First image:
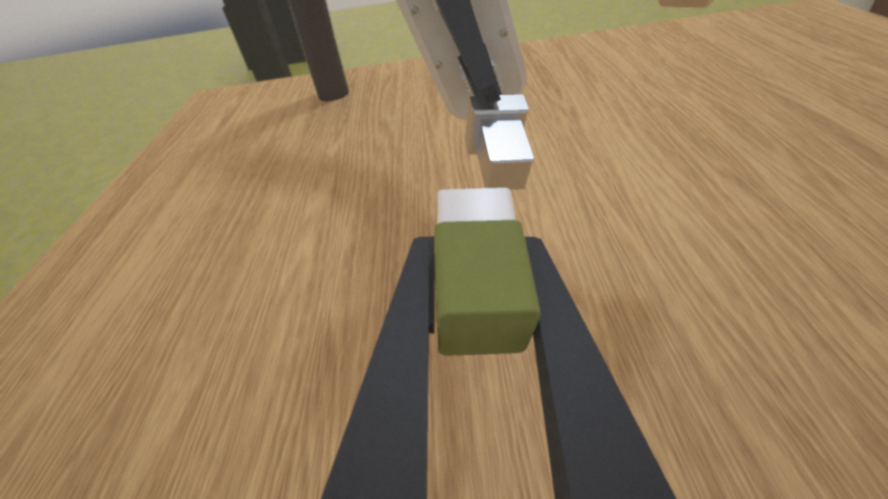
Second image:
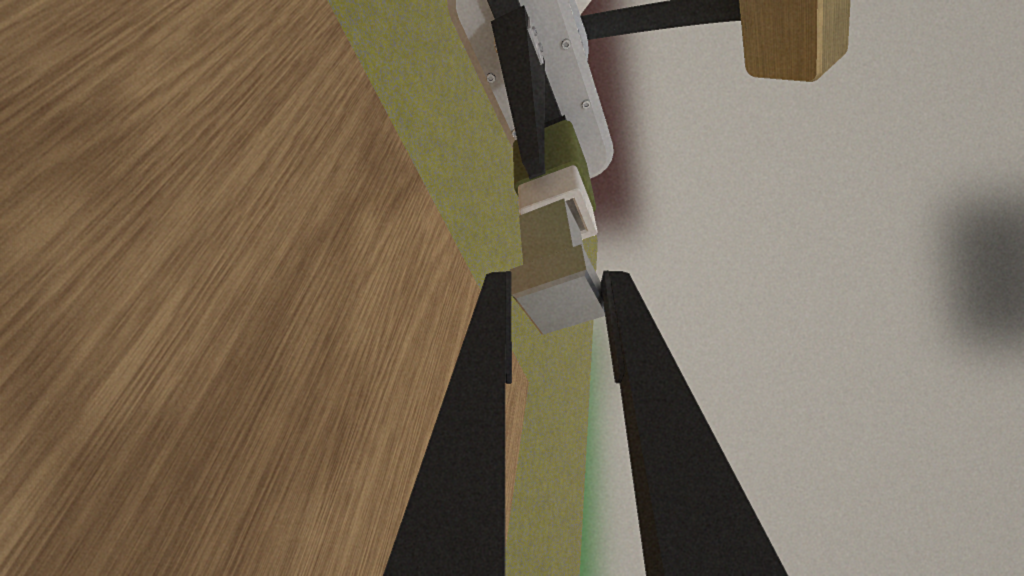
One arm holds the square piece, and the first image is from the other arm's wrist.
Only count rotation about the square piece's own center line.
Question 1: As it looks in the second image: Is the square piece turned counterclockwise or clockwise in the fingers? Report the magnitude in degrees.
counterclockwise, 24.9°

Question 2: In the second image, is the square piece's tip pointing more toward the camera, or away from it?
away
